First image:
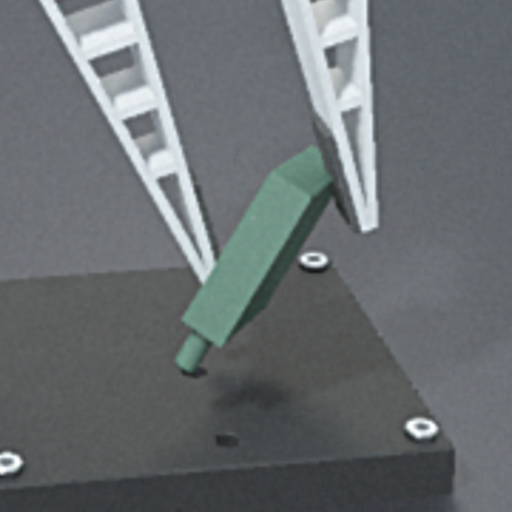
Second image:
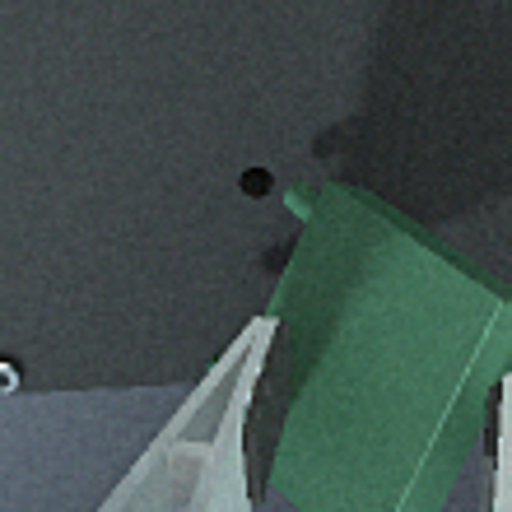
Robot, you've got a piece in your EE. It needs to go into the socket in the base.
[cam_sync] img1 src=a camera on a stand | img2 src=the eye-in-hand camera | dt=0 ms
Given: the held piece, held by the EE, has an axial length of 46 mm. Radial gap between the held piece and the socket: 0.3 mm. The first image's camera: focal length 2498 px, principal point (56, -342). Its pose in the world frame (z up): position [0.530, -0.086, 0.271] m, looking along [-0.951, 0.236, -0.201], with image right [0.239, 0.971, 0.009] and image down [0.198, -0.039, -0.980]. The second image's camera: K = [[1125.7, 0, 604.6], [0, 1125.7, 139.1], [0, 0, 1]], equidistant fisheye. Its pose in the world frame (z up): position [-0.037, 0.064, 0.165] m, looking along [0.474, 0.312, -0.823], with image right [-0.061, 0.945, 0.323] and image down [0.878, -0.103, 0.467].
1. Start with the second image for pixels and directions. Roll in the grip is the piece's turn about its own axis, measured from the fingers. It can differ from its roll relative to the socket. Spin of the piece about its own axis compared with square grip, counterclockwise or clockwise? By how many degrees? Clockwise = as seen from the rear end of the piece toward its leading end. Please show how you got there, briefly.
Across its leading end, its midline runs from (213, 374) to (300, 180)
Square in the fingers, that would run from (261, 364) to (250, 183)
So it's rolled about 32° clockwise
So: 32° clockwise

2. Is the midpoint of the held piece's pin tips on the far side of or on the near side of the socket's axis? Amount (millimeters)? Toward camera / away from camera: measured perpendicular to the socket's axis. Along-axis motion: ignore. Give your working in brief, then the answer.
The second image: leading end at (255, 279), socket at (259, 261)
The first image: leading end at (201, 352), socket at (210, 404)
Let g be the gap along the axis, d the offset away from the second image's camera, and s the offset to the right in the second image
s ≈ -1.1 mm
In the second image it looks 2.6 mm out along the axis: 0.56 g + 0.83 d = 2.6
In the first image it looks 10.5 mm out along the axis: 0.88 g - 0.45 d + 0.14 s = 10.5
Solving: g = 10.2 mm, d = -3.7 mm
So: 3.7 mm to the near side

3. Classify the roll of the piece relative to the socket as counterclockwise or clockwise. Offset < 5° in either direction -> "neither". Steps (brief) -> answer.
Across its leading end, its midline runs from (213, 374) to (300, 180)
Matched to the socket, that would run from (260, 364) to (251, 183)
So it's rolled about 31° clockwise
So: clockwise

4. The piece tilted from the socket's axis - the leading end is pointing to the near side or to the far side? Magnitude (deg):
3° to the near side

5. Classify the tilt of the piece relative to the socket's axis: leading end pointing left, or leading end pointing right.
left

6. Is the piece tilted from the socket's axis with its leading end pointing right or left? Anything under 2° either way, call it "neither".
left
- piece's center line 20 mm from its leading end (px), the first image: (249, 273)
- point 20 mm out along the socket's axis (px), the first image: (212, 317)
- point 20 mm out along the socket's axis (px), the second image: (269, 336)
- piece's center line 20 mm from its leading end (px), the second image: (332, 345)
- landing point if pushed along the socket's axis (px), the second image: (251, 243)
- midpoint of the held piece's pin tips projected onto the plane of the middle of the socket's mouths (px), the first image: (200, 396)
